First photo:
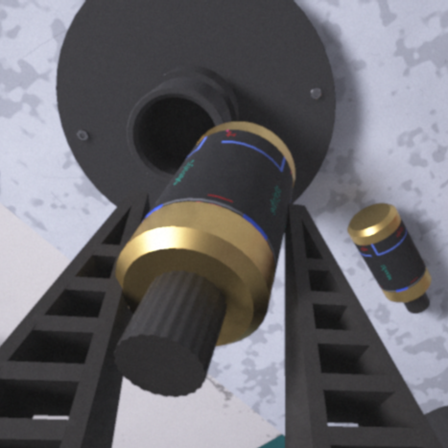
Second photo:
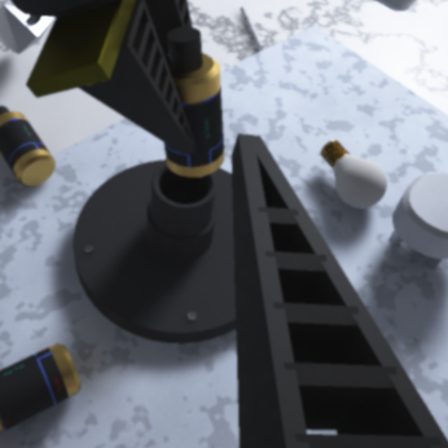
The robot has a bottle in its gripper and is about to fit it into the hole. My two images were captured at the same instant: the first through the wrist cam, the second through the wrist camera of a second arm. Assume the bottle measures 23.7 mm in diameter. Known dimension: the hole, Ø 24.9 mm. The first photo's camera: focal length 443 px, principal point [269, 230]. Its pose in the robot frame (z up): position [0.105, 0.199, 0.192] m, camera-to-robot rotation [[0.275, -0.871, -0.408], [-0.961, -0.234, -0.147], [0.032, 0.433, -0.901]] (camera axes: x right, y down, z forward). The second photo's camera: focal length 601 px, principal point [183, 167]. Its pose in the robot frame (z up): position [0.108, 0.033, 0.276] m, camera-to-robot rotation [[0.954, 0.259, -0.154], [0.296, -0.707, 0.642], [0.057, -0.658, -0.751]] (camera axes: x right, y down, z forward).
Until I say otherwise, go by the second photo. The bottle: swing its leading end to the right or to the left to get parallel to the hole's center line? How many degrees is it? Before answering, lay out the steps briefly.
Leading end at [195, 161]
50 mm back along its center line: [185, 51]
If it were straight, that would be at [206, 65]
The difference has a component of 22.2 px to the left
At about 2.86 px/mm, that's 22.2 / 2.86 = 7.8 mm
Its tail end leans asin(7.8 / 50) = 9° that way, so its leading end points to the right
Answer: 9° left

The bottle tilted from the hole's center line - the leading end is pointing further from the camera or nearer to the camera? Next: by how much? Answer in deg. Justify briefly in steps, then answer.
Leading end at [195, 161]
50 mm back along its center line: [185, 51]
If it were straight, that would be at [206, 65]
The difference has a component of 14.8 px further from the camera
At about 1.8 px/mm, that's 14.8 / 1.8 = 8.2 mm
Its tail end leans asin(8.2 / 50) = 9° that way, so its leading end points nearer to the camera
Answer: 9° nearer

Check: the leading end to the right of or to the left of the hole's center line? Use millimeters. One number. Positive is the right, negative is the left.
4.1

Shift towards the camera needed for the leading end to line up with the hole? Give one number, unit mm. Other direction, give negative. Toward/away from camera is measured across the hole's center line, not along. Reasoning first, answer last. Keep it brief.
The second photo: leading end at [195, 161], hole at [184, 182]
The first photo: leading end at [244, 168], hole at [177, 139]
Let g be the gap along the axis, d the offset away from the second photo's camera, and s the offset to the right in the second photo
s ≈ 4.1 mm
In the second photo it looks 8.7 mm out along the axis: 0.64 g + 0.77 d - 0.01 s = 8.7
In the first photo it looks 16.0 mm across the axis (right is positive): -0.85 d - 0.53 s = 16.0
Solving: g = 39.4 mm, d = -21.4 mm
Answer: -21.4
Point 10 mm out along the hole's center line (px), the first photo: [172, 147]
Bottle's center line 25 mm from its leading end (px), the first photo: [219, 228]
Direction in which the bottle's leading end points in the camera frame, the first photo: [0.14, -0.55, 0.82]
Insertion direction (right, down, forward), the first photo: [-0.03, -0.43, 0.90]
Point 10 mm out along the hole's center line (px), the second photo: [185, 168]
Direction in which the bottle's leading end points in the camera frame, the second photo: [0.09, 0.78, 0.62]
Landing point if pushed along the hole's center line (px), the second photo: [189, 219]
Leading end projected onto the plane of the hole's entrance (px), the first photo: [247, 129]
